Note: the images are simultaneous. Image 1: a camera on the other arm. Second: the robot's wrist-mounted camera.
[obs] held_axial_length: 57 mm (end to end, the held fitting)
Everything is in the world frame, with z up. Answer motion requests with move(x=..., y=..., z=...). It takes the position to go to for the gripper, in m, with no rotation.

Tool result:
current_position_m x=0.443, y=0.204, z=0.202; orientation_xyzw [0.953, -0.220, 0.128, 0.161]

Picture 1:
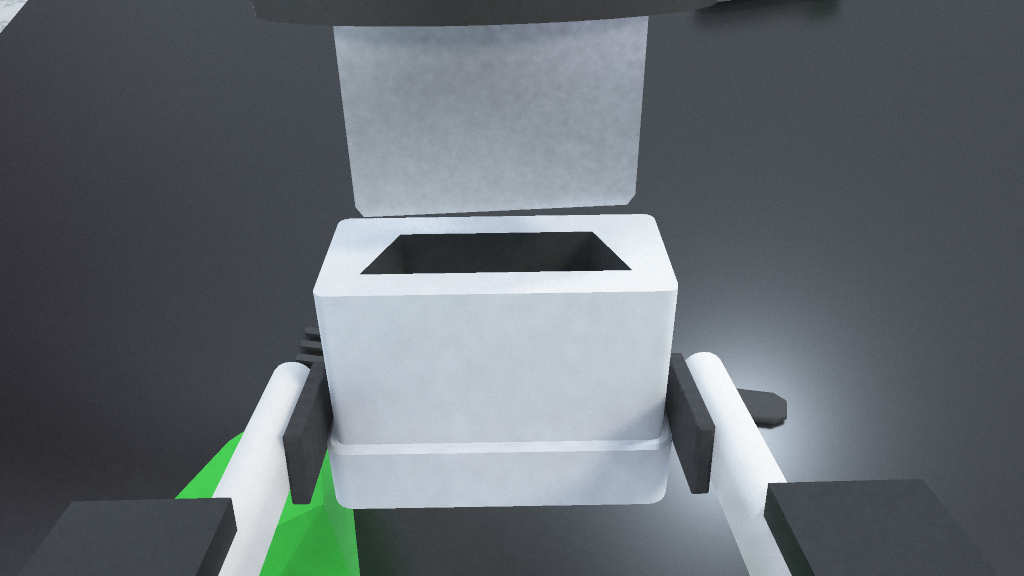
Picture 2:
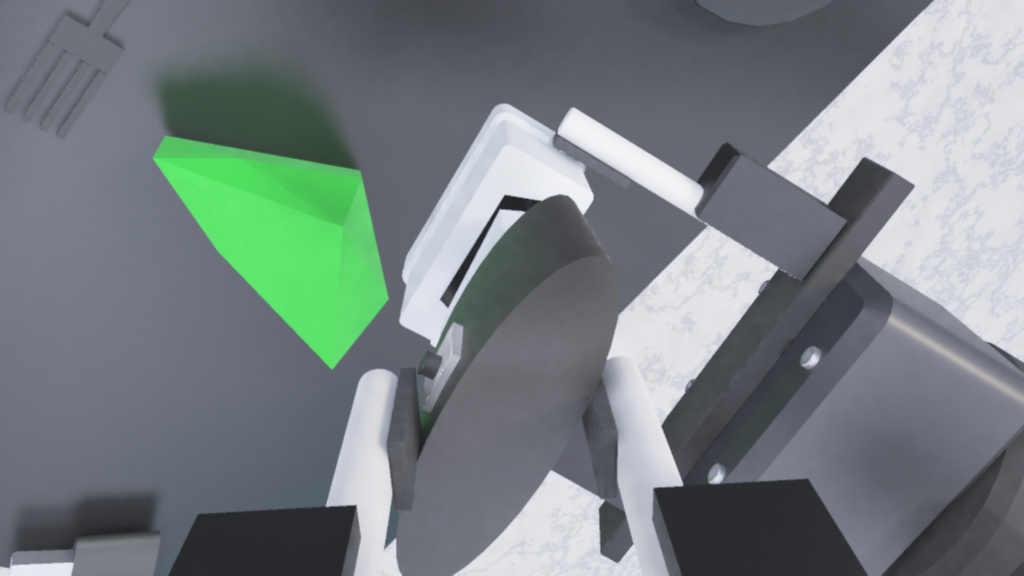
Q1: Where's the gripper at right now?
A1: x=0.443, y=0.204, z=0.202
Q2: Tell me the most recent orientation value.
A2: [0.953, -0.220, 0.128, 0.161]
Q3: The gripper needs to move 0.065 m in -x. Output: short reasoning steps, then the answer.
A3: Now at x=0.443, y=0.204, z=0.202
Move by x=-0.065, y=0.000, z=0.000
x: 0.443 - 0.065 = 0.378
y: 0.204 + 0.000 = 0.204
z: 0.202 + 0.000 = 0.202
Final answer: move(x=0.378, y=0.204, z=0.202)
